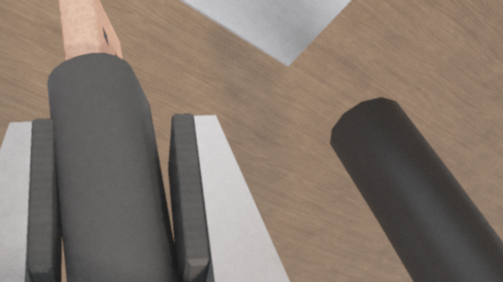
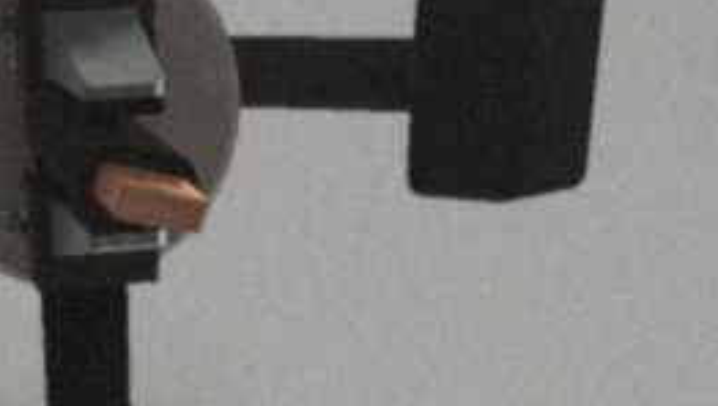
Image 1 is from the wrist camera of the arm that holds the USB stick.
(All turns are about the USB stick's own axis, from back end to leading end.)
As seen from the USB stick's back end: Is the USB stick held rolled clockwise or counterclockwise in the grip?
counterclockwise

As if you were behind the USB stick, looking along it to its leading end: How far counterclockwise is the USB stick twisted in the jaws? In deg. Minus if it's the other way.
16
